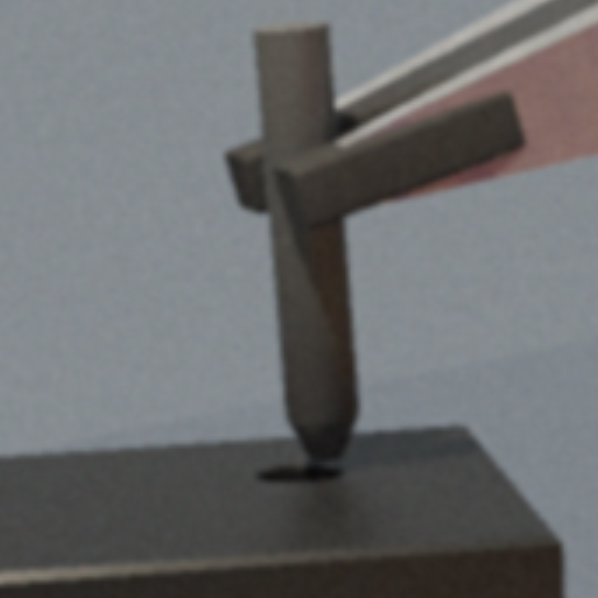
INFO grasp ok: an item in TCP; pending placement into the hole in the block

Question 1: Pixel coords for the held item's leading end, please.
[326, 457]

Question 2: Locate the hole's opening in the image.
[300, 473]

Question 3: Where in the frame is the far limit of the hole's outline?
[300, 464]

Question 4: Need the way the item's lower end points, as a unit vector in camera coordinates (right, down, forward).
[0.10, 0.98, 0.19]

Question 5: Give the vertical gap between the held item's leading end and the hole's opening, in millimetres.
2 mm

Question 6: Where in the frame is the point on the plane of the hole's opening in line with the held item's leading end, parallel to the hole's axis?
[327, 469]

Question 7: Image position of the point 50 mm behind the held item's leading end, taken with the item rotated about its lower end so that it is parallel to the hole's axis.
[310, 121]

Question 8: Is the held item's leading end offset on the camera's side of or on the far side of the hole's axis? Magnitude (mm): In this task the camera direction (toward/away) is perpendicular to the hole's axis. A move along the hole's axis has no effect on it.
Can't tell exactly from this view: probably between 5 mm to the camera's side and 6 mm to the far side. A closer look or another angle would help.

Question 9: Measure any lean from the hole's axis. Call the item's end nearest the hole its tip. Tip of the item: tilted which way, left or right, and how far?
2° to the right
